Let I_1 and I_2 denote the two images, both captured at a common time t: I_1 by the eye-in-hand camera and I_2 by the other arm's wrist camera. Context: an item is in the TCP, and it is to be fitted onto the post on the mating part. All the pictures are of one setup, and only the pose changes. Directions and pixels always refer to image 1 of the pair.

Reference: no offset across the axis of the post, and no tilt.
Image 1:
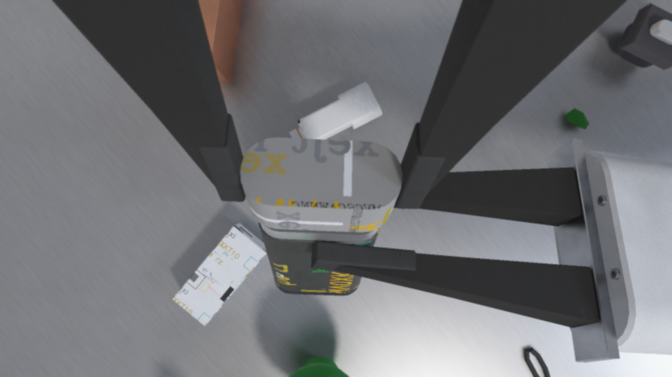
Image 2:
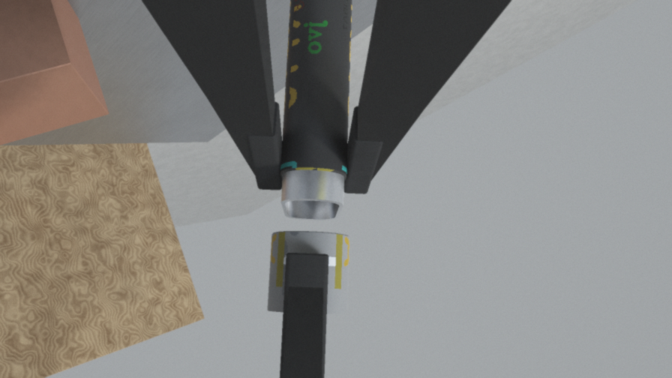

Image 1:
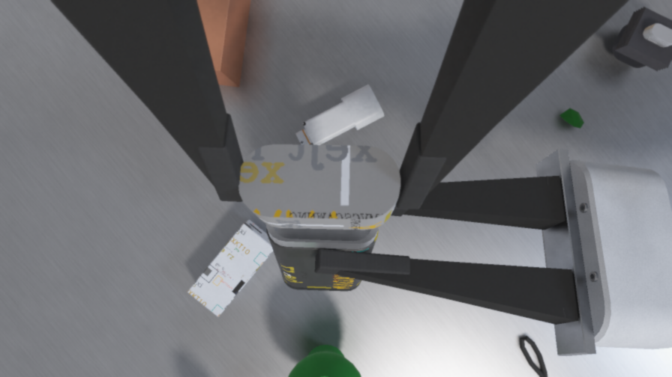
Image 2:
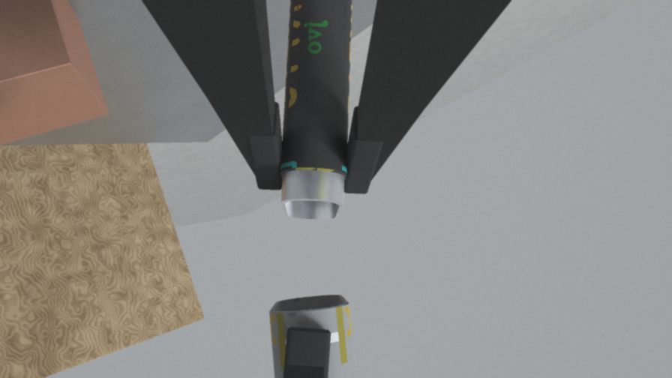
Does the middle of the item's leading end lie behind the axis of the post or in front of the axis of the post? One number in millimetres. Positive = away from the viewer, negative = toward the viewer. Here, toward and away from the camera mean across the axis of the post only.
0
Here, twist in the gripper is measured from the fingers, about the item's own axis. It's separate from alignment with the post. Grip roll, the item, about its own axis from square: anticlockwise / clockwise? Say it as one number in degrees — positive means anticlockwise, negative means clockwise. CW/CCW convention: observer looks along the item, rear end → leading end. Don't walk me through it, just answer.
0
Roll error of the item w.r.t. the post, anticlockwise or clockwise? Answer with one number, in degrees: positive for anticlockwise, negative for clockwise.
0

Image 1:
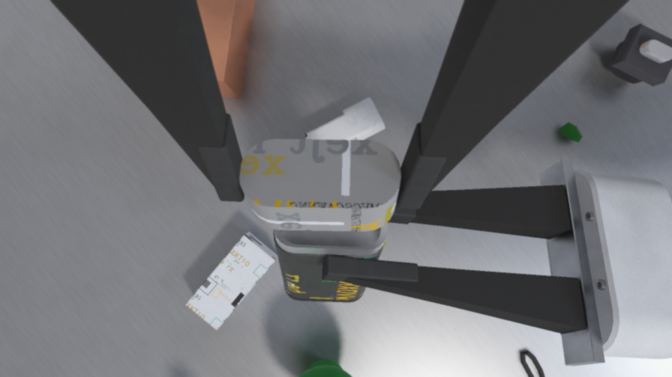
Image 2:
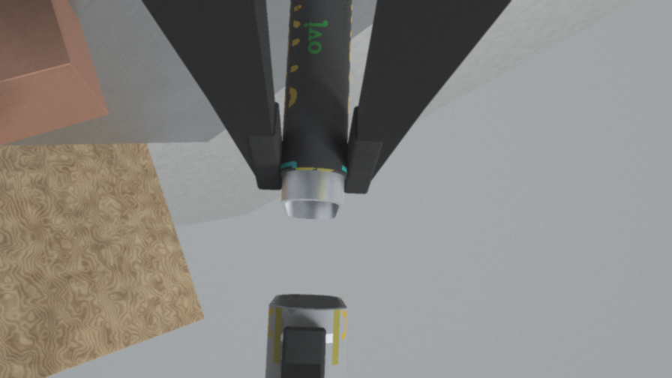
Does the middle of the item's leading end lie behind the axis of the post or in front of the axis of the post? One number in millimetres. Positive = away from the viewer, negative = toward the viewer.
0
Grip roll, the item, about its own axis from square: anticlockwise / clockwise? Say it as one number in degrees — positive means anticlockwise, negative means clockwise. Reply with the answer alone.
0
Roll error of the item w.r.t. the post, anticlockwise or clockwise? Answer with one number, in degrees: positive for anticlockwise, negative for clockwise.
0

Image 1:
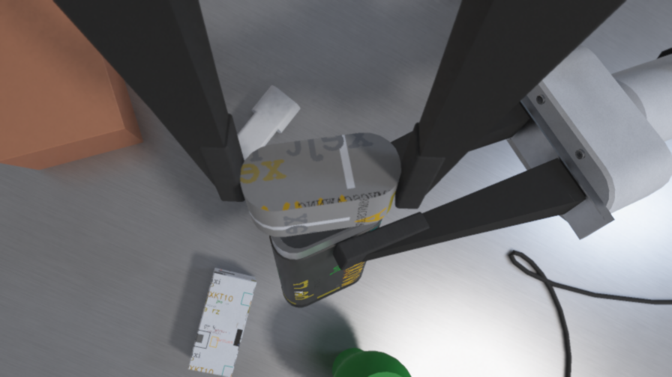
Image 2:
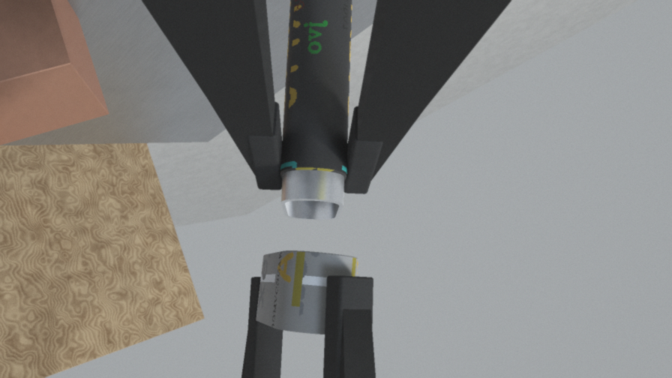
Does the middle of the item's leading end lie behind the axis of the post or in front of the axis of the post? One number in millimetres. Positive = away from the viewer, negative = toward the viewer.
-1
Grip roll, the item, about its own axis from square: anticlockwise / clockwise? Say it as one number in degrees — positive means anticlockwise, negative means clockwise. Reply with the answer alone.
+11
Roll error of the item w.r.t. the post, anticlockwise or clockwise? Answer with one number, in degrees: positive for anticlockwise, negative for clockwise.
-16

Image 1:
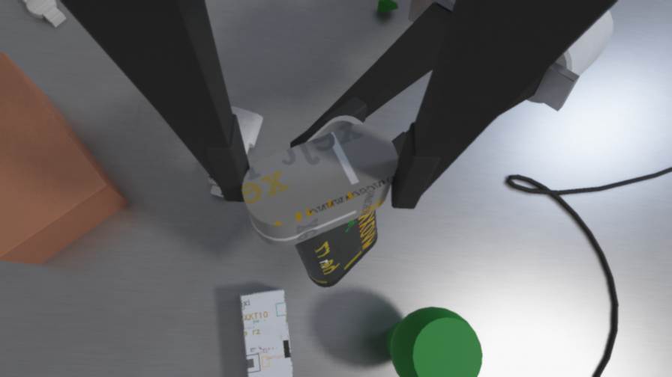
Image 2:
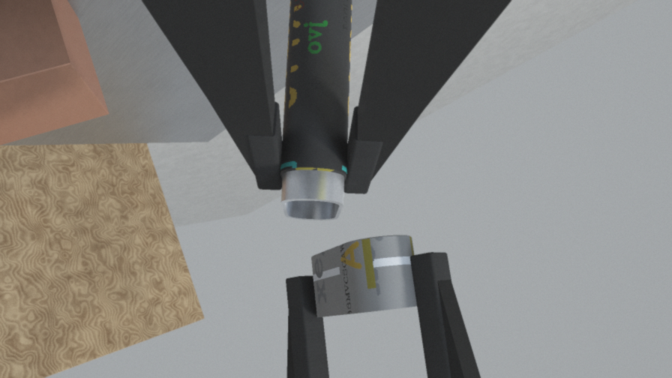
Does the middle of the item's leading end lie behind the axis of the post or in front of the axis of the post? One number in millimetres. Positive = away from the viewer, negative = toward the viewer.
-24
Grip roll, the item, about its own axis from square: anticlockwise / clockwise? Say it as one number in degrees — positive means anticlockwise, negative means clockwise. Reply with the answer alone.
+26
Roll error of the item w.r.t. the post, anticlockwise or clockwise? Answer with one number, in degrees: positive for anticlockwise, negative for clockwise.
-21

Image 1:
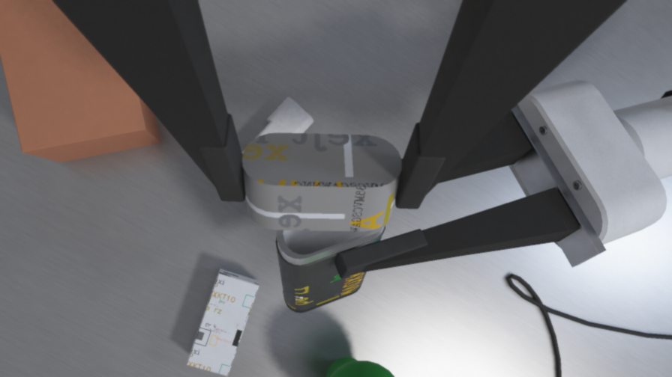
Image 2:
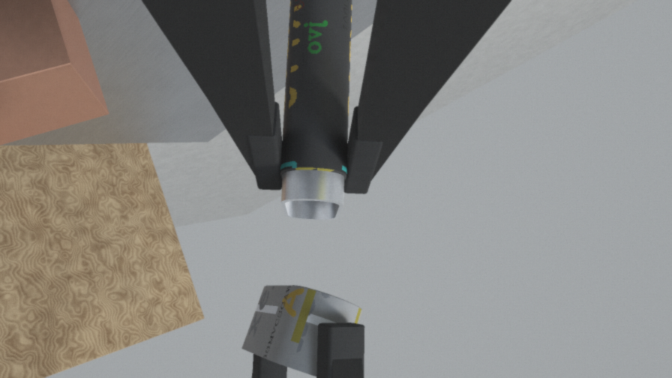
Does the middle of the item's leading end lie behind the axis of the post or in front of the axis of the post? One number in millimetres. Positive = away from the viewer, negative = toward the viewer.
-4
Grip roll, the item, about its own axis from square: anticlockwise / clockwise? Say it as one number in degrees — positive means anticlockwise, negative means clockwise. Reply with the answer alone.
+2
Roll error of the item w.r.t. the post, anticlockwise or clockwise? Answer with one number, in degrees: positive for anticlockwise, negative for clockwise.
-21
